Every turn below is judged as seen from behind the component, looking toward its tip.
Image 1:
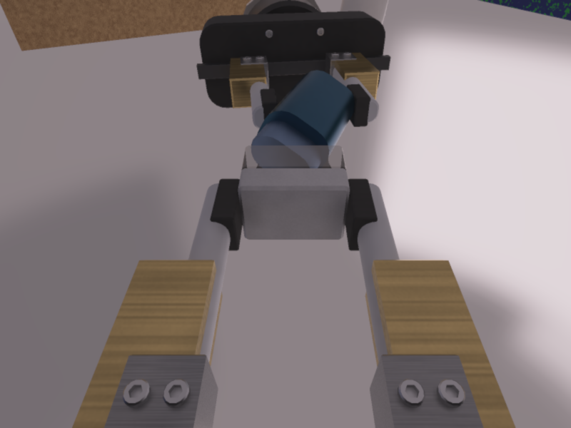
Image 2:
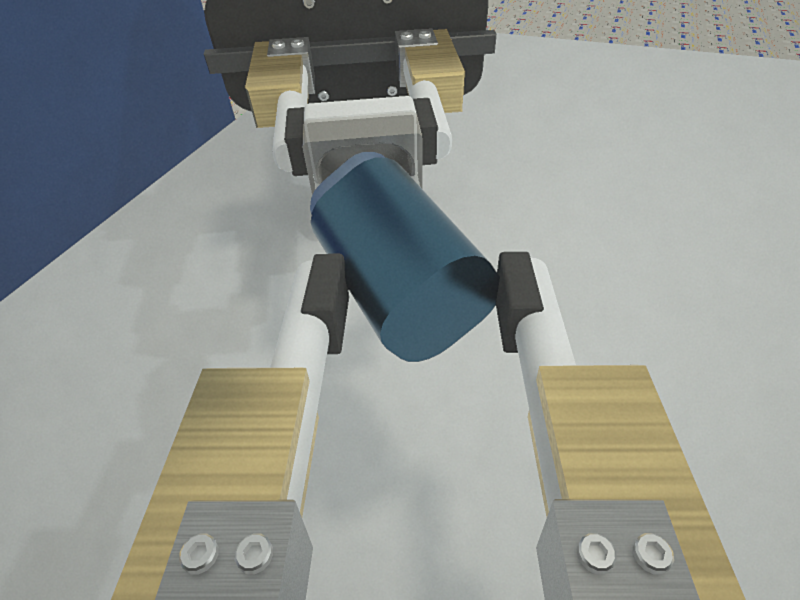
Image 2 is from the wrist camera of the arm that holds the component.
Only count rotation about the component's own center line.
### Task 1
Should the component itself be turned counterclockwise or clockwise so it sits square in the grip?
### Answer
Clockwise
